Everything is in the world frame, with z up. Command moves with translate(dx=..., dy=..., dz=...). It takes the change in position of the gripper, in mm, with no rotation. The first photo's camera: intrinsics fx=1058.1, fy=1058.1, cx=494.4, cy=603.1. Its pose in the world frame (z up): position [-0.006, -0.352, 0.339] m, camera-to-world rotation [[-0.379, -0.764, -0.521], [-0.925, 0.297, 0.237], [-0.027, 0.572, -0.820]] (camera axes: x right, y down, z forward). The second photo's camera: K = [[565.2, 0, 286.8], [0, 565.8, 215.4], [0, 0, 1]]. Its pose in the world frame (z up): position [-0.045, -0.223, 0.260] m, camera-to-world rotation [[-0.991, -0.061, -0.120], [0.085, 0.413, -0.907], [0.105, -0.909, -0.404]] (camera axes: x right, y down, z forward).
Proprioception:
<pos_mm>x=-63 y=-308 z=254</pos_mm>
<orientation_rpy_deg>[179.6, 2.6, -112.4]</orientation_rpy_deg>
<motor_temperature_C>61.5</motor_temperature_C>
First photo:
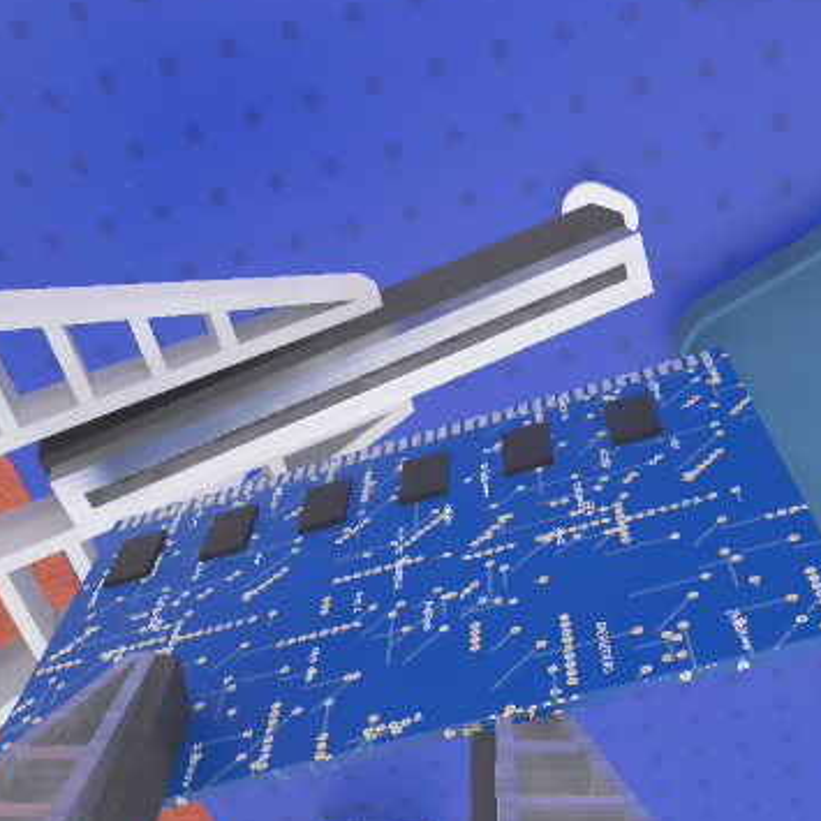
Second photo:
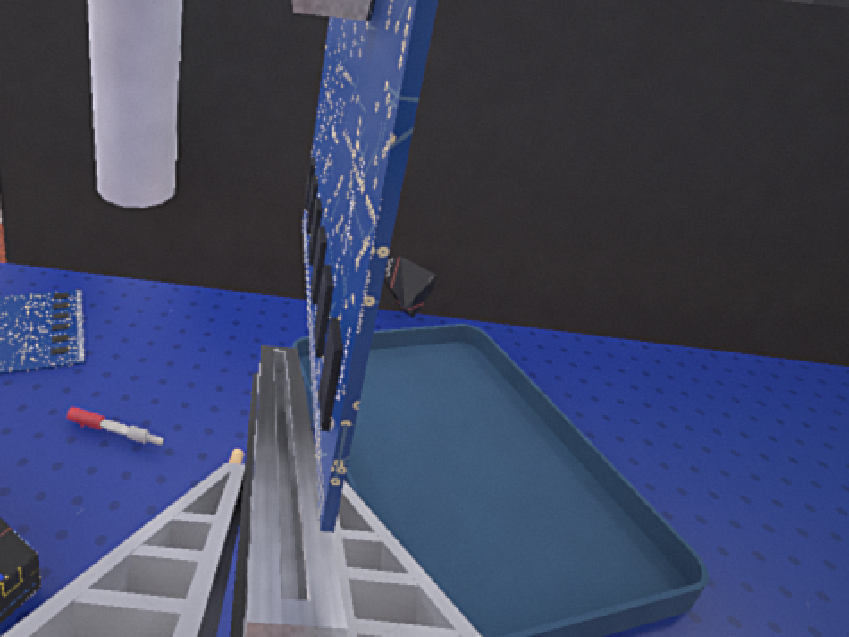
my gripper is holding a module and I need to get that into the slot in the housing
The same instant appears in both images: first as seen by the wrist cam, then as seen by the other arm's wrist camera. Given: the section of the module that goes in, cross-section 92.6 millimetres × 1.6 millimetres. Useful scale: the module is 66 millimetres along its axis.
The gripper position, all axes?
x=-63 y=-308 z=254
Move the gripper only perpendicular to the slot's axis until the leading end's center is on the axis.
translate(dx=3, dy=0, dz=0)
